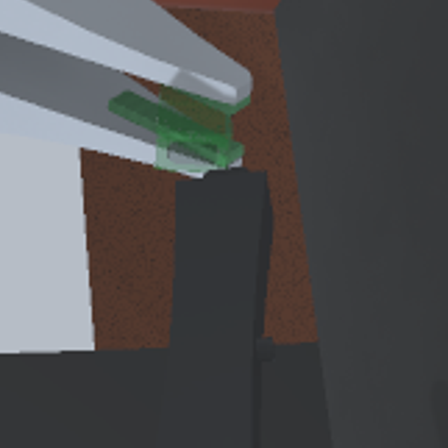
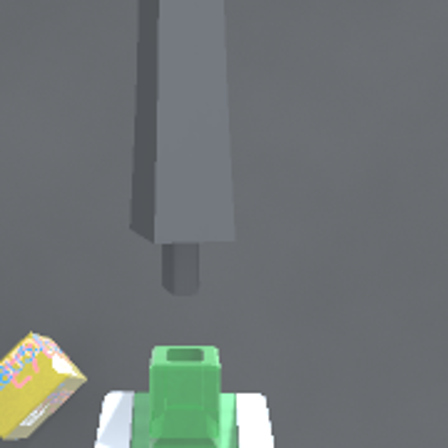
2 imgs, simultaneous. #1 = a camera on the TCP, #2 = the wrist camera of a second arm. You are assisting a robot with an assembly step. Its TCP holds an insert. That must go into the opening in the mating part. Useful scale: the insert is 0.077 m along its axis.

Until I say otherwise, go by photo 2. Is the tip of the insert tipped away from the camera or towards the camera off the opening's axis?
Away
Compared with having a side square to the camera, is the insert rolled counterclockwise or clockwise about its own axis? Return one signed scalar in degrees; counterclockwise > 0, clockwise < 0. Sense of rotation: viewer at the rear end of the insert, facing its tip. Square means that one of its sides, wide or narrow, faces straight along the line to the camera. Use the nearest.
14
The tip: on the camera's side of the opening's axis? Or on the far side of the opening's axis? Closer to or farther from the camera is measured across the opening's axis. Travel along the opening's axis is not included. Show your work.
Photo 2: tip at (180, 290), opening at (185, 354)
Photo 1: tip at (227, 176), opening at (192, 153)
Let g be the gap along the axis, d the offset away from photo 2's camera, and s the offset to the right in photo 2
s ≈ -0.5 mm
In photo 2 it looks 6.8 mm out along the axis: 0.98 g + 0.2 d = 6.8
In photo 1 it looks 4.7 mm across the axis (right is positive): 1.0 d - 0.07 s = 4.7
Solving: g = 6.0 mm, d = 4.7 mm
Answer: Far side
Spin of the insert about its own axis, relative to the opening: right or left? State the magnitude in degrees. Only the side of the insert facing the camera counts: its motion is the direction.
Right, 15 degrees
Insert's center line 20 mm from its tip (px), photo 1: (221, 267)
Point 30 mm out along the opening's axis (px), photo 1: (190, 290)
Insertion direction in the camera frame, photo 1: [0.02, -0.62, 0.78]
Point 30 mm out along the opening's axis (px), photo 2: (186, 59)
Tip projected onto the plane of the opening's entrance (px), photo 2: (180, 346)
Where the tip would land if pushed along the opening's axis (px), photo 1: (226, 152)
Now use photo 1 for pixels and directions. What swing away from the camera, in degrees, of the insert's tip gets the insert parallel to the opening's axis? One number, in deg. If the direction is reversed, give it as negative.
-1
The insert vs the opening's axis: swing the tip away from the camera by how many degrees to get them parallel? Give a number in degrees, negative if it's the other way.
-1
